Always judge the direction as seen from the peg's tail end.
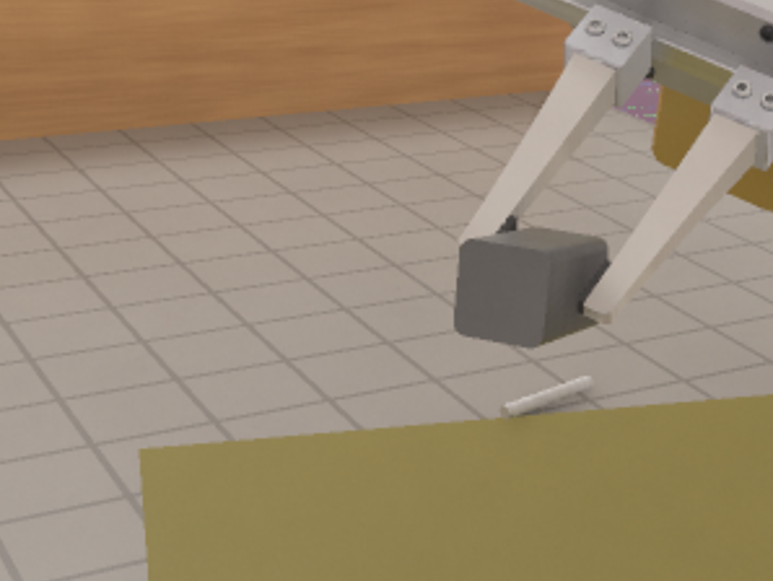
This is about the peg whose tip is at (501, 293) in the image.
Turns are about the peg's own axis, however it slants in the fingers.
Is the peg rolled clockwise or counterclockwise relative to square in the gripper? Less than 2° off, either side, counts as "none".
clockwise
